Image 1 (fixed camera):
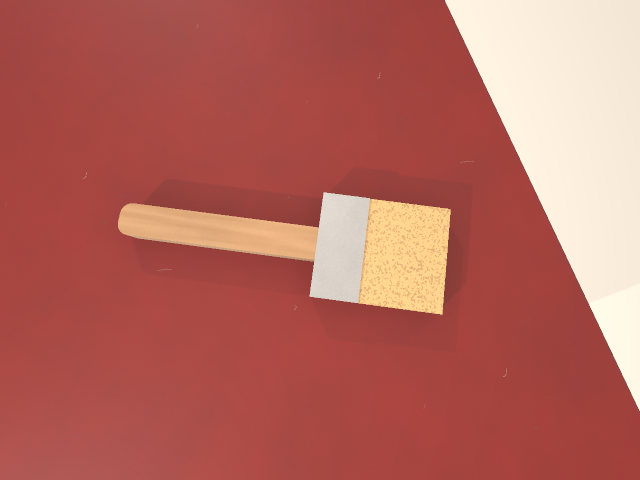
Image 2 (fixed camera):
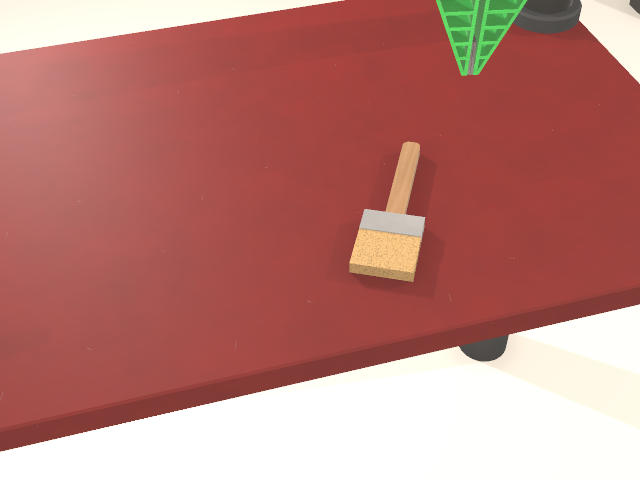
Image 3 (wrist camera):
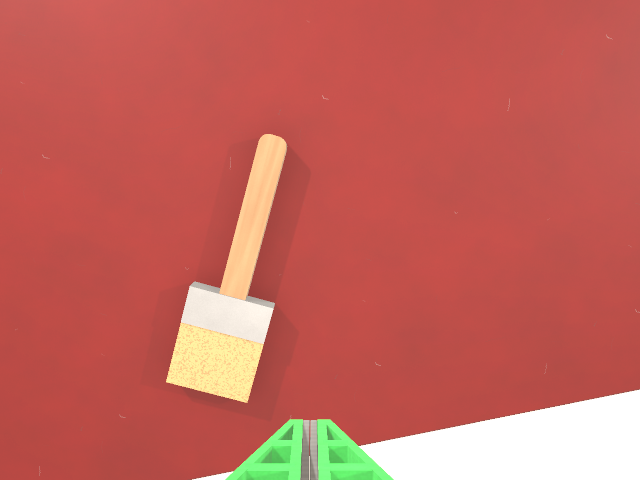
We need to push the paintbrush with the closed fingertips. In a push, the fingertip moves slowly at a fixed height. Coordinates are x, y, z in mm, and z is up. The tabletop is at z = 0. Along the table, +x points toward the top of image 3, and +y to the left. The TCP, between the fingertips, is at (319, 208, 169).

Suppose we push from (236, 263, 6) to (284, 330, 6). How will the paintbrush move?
It slides, and turns clockwise by about 15° (seen from above).
